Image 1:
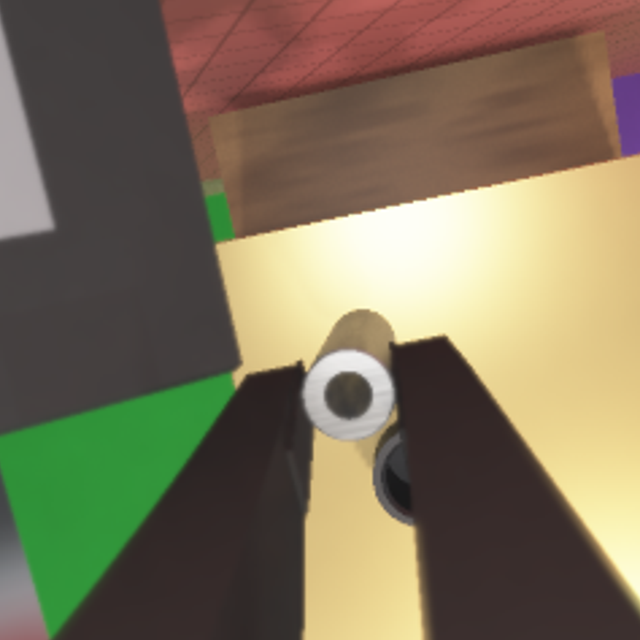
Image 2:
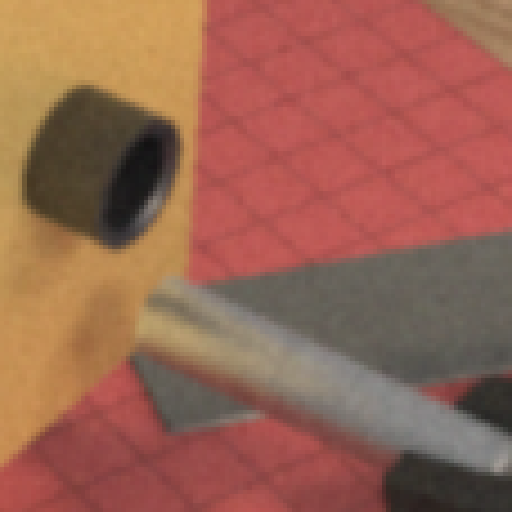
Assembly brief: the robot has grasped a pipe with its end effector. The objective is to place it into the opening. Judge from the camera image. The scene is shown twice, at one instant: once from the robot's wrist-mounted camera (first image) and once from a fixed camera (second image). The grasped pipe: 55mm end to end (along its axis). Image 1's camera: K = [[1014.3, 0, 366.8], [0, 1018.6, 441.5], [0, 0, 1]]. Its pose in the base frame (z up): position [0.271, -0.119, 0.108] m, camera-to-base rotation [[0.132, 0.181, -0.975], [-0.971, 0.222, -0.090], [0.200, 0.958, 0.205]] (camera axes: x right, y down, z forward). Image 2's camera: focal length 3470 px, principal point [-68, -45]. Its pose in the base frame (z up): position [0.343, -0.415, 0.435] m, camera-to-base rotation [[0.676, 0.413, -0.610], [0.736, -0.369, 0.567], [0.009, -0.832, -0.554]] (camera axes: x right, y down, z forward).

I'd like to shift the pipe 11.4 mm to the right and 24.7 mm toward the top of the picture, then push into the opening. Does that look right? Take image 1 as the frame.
Not yet. That move goes the wrong way. Move the pipe 11.4 mm to the right and 24.7 mm toward the bottom of the picture. Then guide it straight in.
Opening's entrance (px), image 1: [425, 477]
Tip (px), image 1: [362, 342]
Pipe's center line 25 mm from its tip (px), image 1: [357, 361]
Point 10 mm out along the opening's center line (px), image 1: [426, 492]
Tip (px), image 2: [158, 314]
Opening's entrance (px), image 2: [139, 184]
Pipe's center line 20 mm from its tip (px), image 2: [280, 373]
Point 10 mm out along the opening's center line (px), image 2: [202, 213]
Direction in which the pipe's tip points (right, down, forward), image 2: [-0.79, -0.35, 0.51]
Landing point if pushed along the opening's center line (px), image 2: [157, 314]
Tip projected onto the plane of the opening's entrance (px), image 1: [362, 342]
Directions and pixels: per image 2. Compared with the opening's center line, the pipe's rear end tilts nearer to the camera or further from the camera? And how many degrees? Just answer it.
0°
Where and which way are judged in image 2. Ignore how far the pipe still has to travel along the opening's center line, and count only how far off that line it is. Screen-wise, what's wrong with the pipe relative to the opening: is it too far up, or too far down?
It's too far down on the screen.
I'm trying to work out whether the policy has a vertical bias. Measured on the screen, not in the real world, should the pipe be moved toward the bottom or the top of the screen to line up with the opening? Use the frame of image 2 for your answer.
Top
